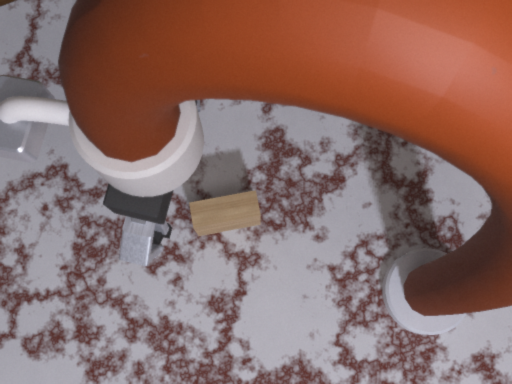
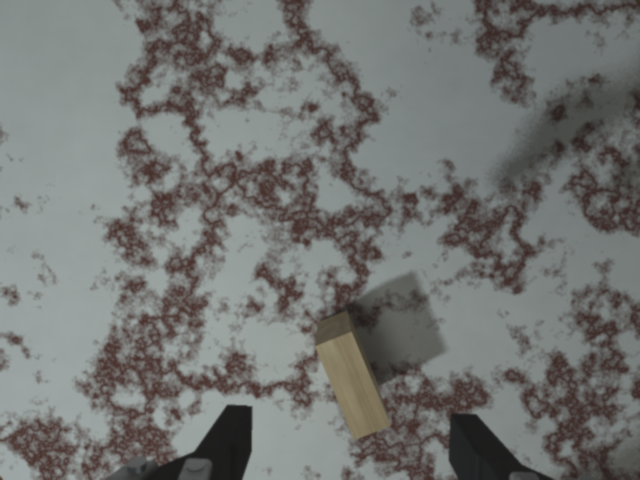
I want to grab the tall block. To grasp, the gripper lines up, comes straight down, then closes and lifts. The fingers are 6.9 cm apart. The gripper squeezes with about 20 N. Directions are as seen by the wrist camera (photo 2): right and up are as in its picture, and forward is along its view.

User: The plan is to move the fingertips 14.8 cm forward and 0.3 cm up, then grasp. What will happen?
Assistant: It's held firmly, and lifts cleanly.

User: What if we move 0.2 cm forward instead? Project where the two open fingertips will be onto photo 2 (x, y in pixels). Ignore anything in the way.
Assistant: (253, 425) and (446, 433)

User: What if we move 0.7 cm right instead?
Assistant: (273, 428) and (470, 436)

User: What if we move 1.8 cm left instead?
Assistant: (201, 428) and (397, 436)

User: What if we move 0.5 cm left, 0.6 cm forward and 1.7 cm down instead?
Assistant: (241, 465) and (429, 473)
